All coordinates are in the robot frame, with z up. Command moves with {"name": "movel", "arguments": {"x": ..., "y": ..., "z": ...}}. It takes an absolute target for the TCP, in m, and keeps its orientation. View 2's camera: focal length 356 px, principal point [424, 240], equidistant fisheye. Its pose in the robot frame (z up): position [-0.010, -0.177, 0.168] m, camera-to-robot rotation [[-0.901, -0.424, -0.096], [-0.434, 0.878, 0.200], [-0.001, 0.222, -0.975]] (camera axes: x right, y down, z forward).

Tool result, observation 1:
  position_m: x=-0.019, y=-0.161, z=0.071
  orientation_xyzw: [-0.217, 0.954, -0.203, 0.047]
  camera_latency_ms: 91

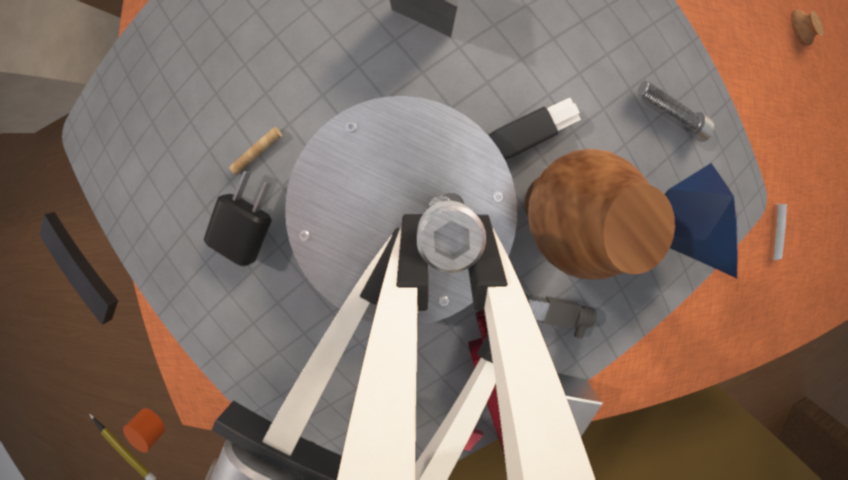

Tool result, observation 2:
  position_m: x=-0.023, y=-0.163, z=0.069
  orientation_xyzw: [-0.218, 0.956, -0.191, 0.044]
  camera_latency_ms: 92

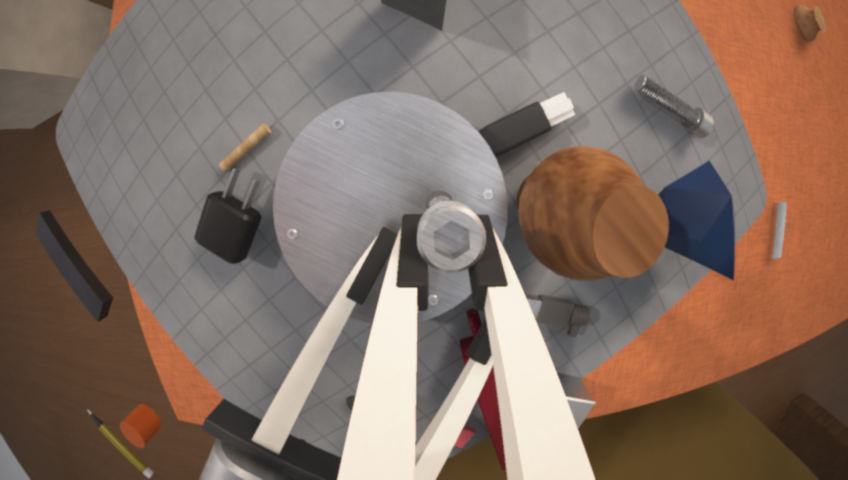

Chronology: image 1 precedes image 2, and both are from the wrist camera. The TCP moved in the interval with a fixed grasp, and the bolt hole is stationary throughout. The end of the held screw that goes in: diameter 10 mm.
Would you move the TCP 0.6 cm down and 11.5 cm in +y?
{"name": "movel", "arguments": {"x": -0.023, "y": -0.048, "z": 0.063}}
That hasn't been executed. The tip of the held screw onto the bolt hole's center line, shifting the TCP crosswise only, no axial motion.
{"name": "movel", "arguments": {"x": -0.023, "y": -0.163, "z": 0.069}}
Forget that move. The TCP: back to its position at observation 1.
{"name": "movel", "arguments": {"x": -0.019, "y": -0.161, "z": 0.071}}
